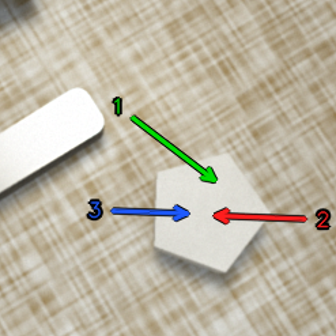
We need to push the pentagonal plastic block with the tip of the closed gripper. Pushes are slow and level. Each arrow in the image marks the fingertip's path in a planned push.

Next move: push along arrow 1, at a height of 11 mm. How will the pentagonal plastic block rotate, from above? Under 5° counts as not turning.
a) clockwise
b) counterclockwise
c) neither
a

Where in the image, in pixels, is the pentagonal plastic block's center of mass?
(204, 213)
